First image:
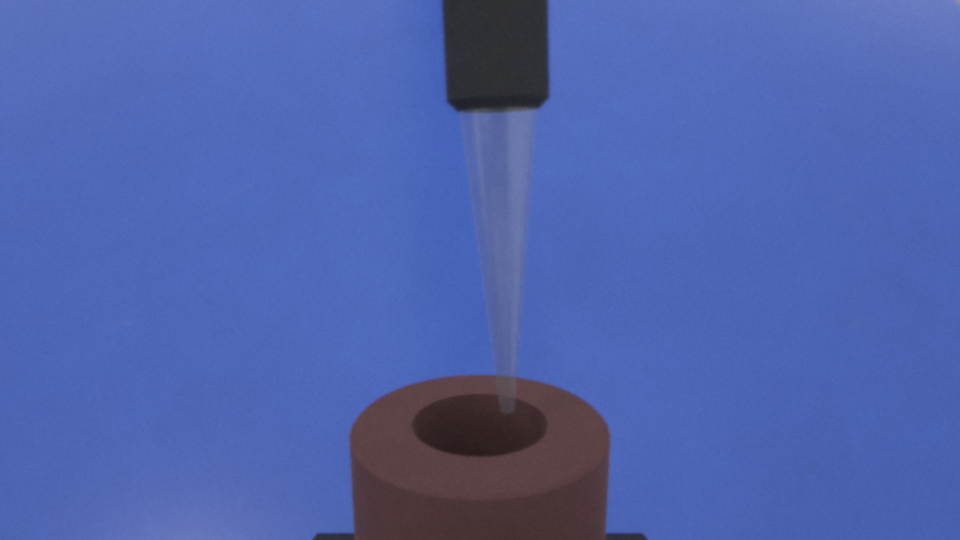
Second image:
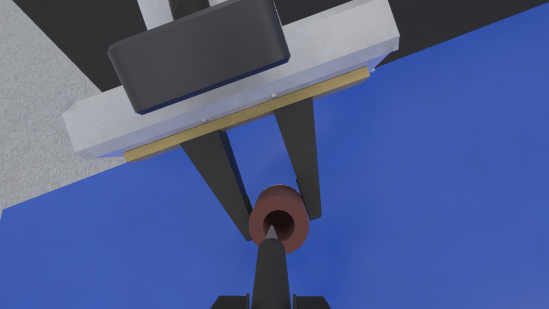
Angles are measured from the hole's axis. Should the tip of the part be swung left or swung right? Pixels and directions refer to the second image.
It should be swung right.

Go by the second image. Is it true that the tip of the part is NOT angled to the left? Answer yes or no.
no

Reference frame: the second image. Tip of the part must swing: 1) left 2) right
2

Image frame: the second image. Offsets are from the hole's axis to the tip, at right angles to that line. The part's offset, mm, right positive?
-3.2 mm
